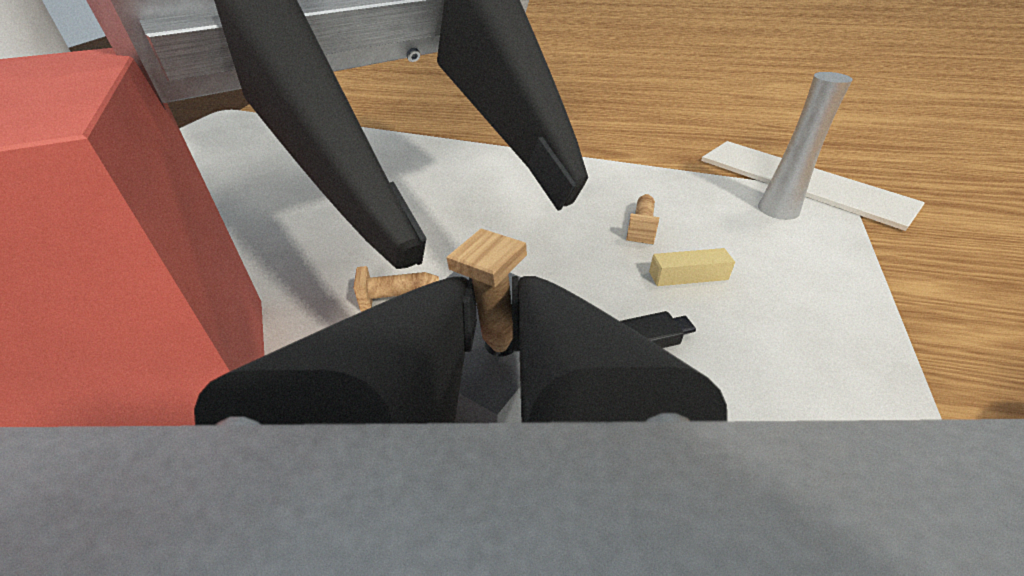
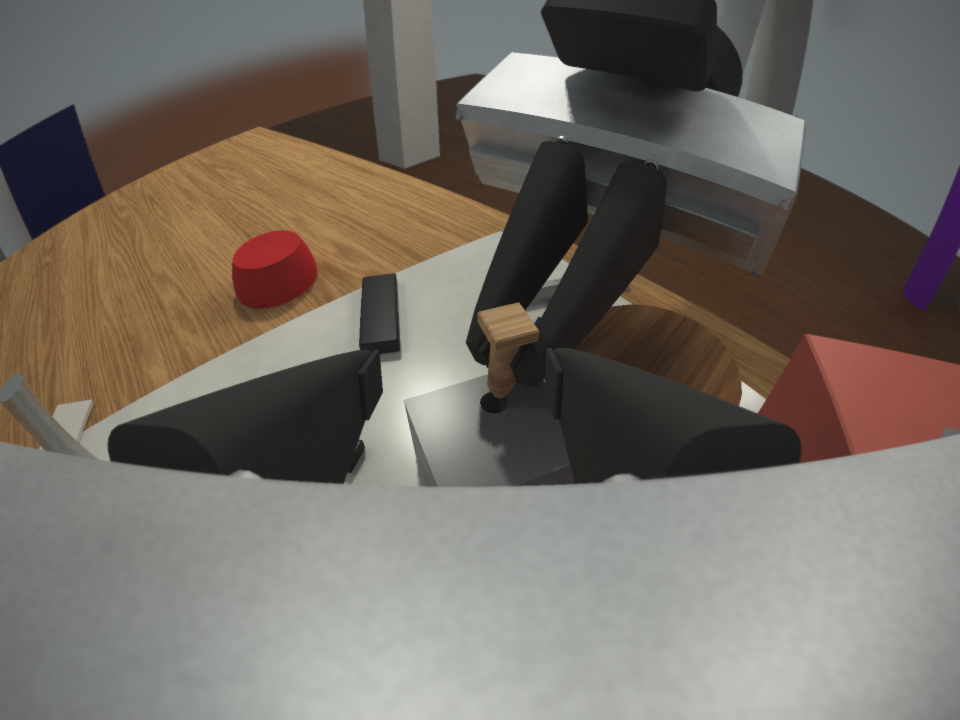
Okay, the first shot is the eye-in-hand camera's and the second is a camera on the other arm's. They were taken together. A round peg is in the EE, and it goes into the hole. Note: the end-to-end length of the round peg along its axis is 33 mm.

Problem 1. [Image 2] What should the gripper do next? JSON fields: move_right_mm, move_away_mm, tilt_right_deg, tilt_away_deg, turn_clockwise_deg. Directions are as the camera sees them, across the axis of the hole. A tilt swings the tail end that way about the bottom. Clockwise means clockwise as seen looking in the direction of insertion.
{"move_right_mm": -1.6, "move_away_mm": -2.3, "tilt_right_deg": -3, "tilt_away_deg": 2, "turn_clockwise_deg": 0}
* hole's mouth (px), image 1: [501, 343]
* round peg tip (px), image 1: [500, 346]
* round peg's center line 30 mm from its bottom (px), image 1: [487, 258]
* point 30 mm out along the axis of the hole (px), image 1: [498, 257]
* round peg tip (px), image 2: [499, 393]
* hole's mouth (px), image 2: [494, 402]
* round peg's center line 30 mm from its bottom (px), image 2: [507, 327]
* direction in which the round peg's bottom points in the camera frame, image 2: [-0.05, 0.67, 0.74]
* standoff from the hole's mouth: 2.0 mm
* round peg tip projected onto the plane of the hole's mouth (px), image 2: [499, 397]
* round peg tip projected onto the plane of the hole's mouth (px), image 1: [500, 351]
